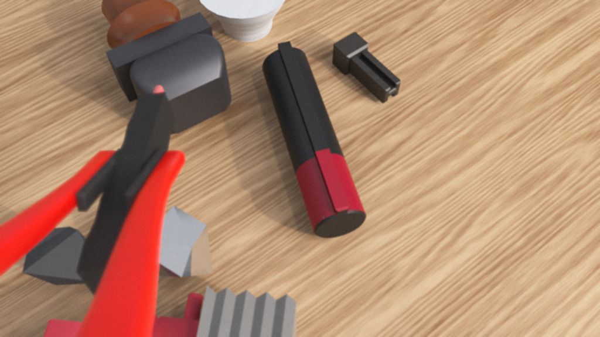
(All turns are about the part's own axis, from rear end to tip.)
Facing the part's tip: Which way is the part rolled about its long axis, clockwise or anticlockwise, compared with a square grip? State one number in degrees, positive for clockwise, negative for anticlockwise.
10
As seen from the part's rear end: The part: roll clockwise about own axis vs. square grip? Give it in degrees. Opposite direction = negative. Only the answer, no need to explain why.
-10
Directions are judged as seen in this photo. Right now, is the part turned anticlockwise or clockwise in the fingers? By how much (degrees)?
10° anticlockwise
